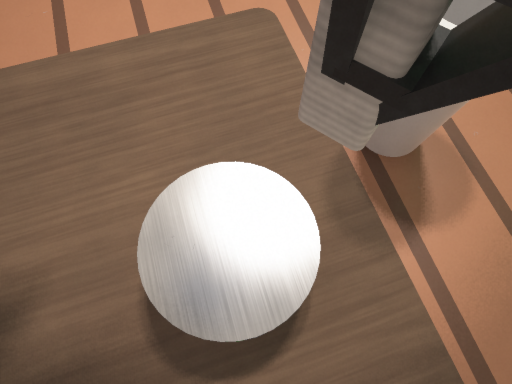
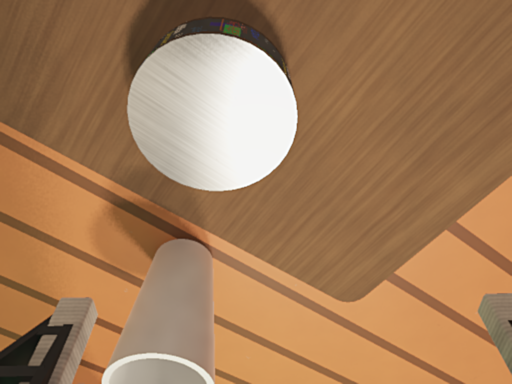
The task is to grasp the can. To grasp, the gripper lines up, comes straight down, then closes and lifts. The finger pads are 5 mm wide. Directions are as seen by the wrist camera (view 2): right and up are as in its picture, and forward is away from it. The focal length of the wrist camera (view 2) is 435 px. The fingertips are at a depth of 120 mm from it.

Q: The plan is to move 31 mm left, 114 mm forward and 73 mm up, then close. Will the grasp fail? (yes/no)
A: no

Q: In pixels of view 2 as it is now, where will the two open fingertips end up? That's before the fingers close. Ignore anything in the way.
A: (115, 114) and (312, 112)

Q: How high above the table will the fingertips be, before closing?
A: 19 mm

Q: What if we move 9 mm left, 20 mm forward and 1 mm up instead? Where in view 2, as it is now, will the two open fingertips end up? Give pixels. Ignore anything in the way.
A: (89, 285) and (419, 282)
